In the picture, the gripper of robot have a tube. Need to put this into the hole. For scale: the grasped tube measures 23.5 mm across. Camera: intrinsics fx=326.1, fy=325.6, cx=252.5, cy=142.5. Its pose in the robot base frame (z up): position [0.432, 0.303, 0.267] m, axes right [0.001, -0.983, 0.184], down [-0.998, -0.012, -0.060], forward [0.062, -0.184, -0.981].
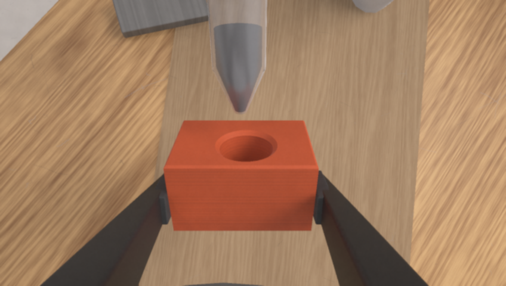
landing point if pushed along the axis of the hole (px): (240, 134)
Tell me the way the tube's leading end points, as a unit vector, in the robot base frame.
[-0.82, -0.11, -0.56]
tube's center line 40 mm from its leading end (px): (237, 22)
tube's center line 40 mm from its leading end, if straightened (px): (238, 22)
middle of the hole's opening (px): (246, 144)
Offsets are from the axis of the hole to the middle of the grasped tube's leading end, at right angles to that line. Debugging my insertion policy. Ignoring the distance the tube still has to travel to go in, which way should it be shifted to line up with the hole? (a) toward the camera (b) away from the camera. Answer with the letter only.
a
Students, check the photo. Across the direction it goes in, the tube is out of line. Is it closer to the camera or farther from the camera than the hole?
Farther
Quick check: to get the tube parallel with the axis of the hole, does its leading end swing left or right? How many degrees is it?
0°
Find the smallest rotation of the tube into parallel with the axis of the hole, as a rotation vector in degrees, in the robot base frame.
[0, 1, 0]
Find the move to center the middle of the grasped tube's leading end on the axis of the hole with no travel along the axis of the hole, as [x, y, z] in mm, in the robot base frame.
[-5.4, -1.3, 8.5]
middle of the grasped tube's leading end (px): (240, 111)
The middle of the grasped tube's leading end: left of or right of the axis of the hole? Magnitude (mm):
left, 2.5 mm
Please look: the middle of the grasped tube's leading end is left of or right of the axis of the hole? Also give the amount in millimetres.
left, 2.5 mm
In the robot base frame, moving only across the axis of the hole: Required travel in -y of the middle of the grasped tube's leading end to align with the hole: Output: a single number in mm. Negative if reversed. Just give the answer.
1.3
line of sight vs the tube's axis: 65°
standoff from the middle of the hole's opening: 12.4 mm
